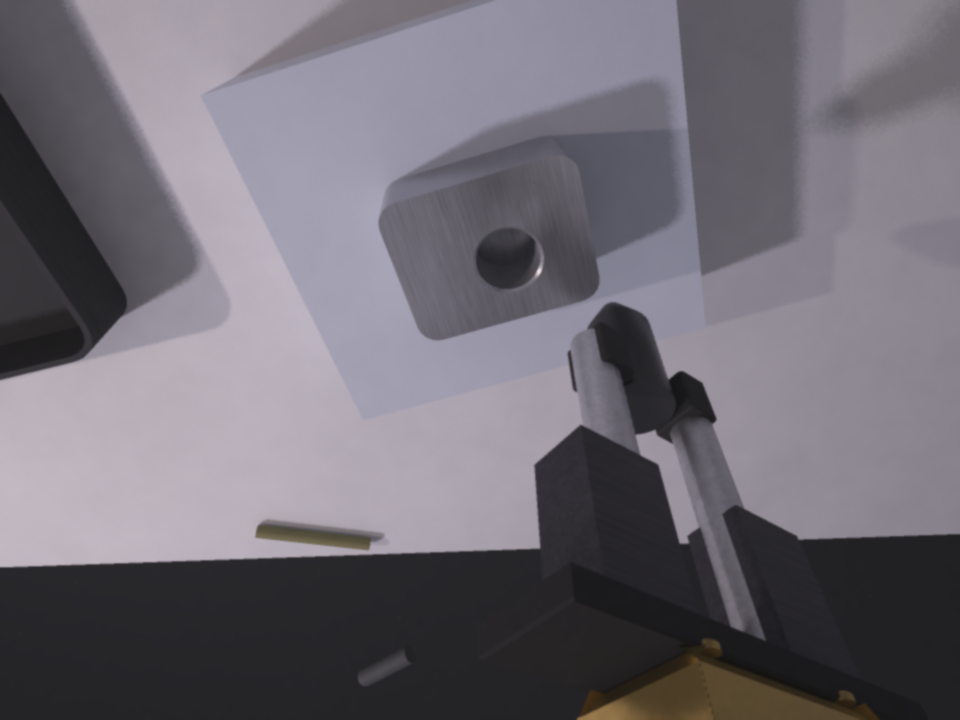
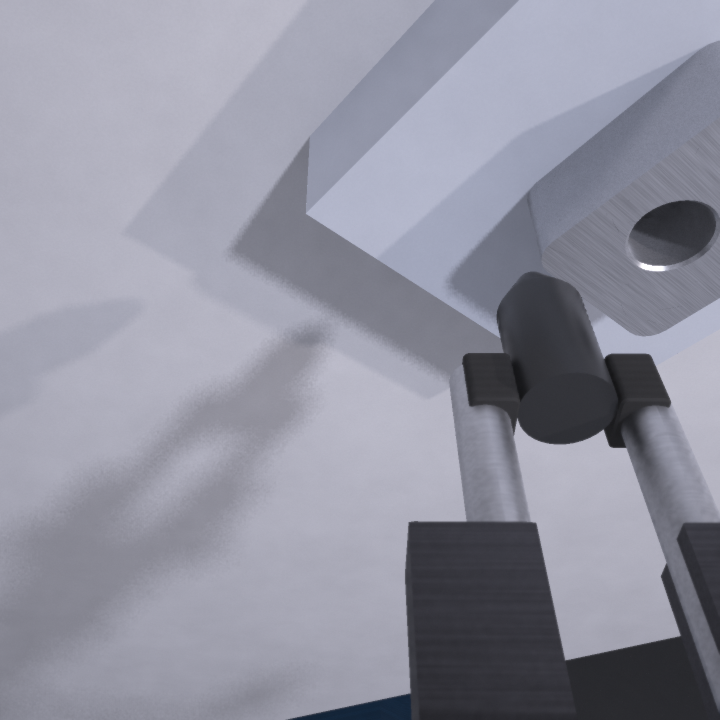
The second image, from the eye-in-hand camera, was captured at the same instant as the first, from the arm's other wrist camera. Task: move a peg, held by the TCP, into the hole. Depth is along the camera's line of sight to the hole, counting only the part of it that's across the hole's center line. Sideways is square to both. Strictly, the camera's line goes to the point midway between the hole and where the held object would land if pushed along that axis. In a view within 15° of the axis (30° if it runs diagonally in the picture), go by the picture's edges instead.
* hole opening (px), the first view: (508, 260)
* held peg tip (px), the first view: (611, 311)
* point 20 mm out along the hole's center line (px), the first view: (515, 288)
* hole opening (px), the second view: (672, 237)
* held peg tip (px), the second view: (531, 283)
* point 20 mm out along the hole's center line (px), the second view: (696, 294)
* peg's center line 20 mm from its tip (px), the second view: (545, 334)
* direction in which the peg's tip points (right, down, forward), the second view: [0.00, -0.65, 0.76]
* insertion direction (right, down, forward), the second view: [-0.01, -0.76, 0.65]
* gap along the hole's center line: 9 mm
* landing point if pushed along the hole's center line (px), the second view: (525, 257)
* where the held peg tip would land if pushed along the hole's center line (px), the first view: (604, 297)
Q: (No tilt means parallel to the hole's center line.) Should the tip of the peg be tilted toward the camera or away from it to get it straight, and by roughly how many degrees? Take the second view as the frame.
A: Toward the camera, 8°
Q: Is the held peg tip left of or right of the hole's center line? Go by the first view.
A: right
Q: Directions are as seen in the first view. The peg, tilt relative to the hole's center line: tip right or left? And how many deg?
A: 7° right
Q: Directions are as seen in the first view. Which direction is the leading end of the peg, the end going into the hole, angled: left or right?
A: right
